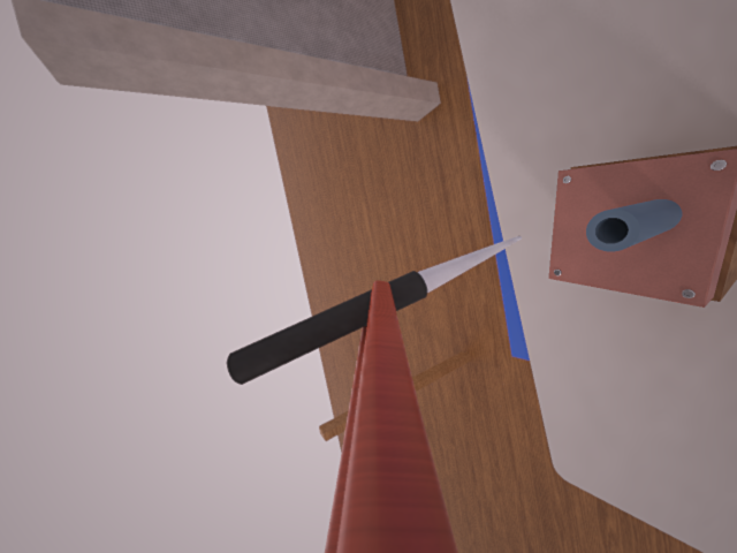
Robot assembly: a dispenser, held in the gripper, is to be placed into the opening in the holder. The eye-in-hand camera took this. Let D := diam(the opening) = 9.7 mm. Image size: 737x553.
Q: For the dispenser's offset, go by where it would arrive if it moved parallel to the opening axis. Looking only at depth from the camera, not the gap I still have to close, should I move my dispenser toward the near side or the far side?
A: Toward the near side.
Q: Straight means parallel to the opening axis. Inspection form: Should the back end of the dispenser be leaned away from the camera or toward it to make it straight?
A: The back end should be leaned 20° toward the camera.
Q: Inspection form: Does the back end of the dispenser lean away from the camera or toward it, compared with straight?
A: The back end leans 20° away from the camera.
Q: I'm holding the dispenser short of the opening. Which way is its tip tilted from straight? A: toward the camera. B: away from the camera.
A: A
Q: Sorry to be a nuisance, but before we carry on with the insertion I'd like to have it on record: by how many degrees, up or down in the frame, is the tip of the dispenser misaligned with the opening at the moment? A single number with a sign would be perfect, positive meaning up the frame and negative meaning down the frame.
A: +9°
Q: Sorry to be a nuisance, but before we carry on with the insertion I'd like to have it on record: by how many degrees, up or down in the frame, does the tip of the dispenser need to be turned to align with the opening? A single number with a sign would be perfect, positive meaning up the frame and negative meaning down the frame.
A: -9°
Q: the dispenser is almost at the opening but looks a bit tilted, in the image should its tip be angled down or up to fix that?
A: its tip should be angled down.
